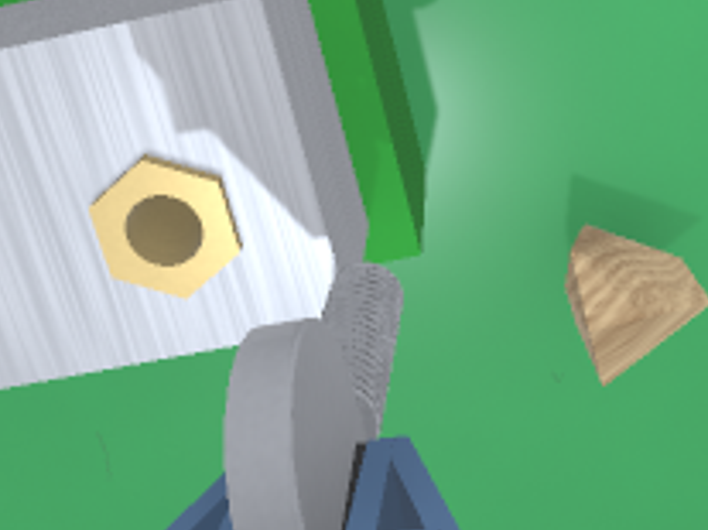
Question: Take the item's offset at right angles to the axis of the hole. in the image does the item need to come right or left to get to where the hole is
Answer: left

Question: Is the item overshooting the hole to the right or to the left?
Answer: right

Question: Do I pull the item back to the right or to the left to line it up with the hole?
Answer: left

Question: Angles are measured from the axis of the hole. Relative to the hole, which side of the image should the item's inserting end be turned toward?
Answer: Left

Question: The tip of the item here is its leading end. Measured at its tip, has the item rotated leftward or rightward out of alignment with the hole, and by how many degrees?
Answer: Rightward, 3°

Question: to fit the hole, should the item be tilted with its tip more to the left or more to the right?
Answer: left
